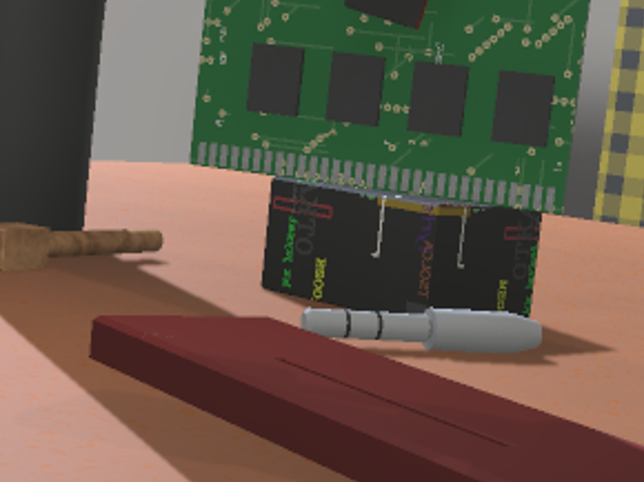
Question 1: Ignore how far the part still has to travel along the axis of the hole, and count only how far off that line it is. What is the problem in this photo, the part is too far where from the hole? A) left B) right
A
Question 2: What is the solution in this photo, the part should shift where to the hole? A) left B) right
B
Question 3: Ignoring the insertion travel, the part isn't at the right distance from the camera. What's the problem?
It's too far from the camera.
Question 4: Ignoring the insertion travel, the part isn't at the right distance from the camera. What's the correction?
Bring it closer to the camera.
